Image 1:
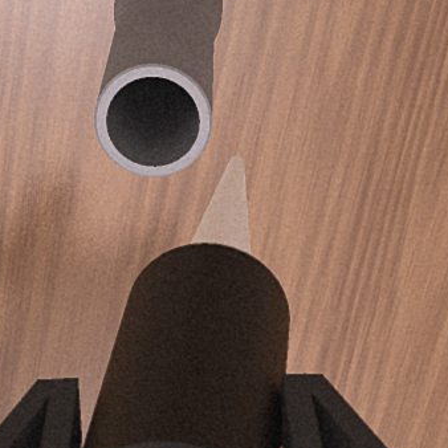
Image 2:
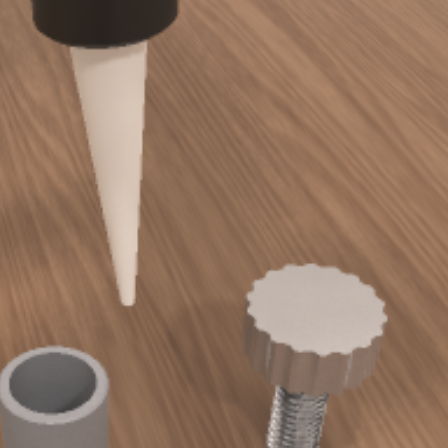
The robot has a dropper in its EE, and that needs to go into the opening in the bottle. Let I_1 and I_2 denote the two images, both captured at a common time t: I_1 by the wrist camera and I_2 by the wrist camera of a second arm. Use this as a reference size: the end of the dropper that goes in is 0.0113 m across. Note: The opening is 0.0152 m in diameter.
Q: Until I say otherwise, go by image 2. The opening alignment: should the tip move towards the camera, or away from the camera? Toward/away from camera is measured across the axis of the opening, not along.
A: Towards

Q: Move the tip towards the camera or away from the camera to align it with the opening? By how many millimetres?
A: Towards, 4.1 mm

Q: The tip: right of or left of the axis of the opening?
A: Right

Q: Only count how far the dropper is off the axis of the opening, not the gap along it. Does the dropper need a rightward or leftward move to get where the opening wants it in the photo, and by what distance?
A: Leftward, 12.8 mm

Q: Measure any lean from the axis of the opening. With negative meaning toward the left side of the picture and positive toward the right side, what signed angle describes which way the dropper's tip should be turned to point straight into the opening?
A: -4°

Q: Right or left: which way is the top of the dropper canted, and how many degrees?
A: Left, 4 degrees

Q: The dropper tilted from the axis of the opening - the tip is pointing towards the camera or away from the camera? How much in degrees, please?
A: Away, 2 degrees

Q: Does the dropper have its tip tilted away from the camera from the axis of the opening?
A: Yes
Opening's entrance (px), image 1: (152, 122)
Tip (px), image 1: (236, 162)
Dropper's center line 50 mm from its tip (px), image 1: (209, 310)
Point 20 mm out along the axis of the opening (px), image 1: (146, 167)
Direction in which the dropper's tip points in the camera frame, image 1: [0.11, -0.49, 0.87]
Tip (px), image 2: (127, 301)
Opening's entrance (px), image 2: (52, 382)
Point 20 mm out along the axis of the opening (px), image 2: (48, 291)
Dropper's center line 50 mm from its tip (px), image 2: (106, 25)
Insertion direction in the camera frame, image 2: [0.01, 0.75, 0.66]
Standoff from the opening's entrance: 14.3 mm
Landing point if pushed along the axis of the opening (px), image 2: (126, 364)
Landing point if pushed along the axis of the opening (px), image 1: (235, 130)
